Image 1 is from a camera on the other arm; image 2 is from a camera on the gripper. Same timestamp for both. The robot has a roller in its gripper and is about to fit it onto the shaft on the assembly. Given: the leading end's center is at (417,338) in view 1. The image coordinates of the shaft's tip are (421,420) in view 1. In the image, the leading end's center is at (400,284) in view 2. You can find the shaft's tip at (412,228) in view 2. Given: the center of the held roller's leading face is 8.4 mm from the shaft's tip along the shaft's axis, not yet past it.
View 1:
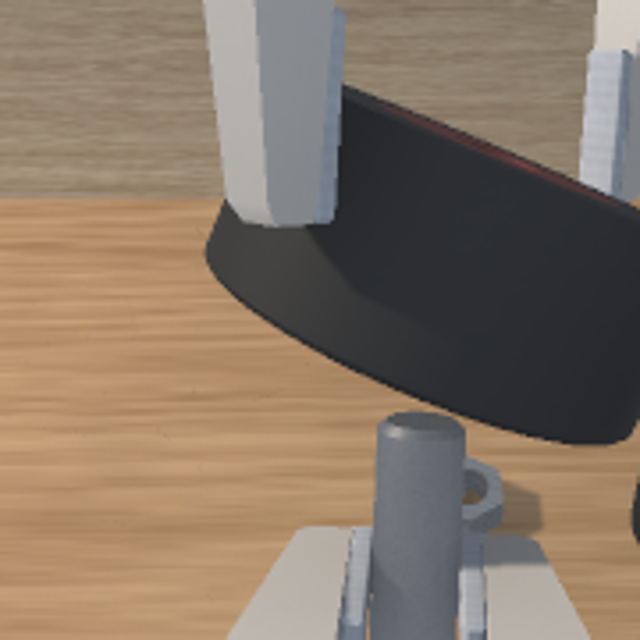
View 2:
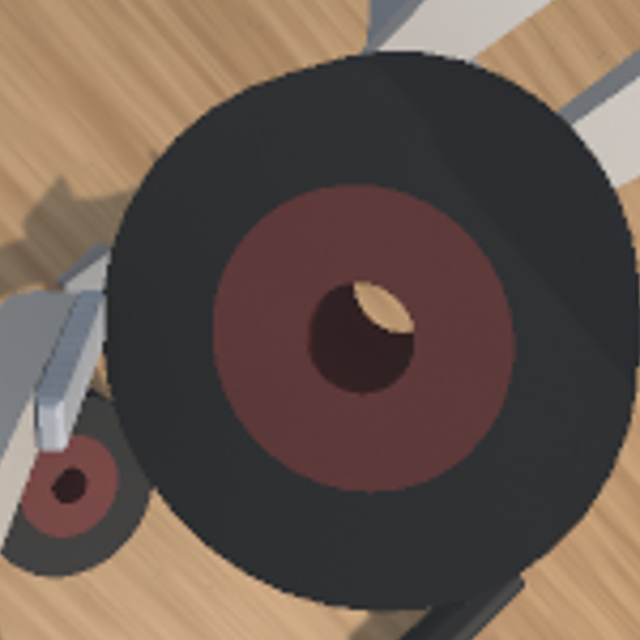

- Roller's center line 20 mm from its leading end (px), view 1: (491,166)
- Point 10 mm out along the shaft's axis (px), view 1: (425,327)
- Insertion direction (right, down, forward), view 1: [-0.04, 0.99, 0.11]
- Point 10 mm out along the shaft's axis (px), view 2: (414,275)
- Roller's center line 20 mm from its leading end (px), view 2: (362,334)
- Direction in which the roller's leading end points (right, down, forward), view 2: [0.20, -0.02, 0.98]
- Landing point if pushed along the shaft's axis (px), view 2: (400,244)
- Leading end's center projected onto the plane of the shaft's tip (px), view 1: (414,414)
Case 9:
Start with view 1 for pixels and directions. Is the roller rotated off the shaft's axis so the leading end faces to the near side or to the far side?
Far side
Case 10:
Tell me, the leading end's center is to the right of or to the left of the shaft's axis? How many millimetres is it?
Left, 0.8 mm
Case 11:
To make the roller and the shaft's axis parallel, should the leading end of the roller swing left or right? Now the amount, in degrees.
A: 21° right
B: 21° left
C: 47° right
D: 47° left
A
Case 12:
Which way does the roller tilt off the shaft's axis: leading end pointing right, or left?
Left
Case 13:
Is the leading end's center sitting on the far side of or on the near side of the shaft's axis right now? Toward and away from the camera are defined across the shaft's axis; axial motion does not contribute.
Far side
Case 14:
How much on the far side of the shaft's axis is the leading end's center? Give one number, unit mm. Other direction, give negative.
2.3
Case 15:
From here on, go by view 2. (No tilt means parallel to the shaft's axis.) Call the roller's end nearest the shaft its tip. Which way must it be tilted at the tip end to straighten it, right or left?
left
